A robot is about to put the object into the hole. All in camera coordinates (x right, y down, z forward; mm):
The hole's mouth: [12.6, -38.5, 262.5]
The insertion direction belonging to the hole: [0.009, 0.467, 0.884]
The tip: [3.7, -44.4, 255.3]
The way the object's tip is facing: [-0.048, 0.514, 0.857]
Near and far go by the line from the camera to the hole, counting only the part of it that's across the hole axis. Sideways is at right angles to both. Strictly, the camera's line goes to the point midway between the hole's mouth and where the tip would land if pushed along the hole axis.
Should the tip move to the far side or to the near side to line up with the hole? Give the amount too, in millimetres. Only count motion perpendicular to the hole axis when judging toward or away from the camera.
1.6 mm to the near side
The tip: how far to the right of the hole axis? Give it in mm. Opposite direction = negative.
-8.8
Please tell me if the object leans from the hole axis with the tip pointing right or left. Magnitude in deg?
3.2° left
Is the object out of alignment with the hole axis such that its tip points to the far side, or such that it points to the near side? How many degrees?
3.3° to the near side
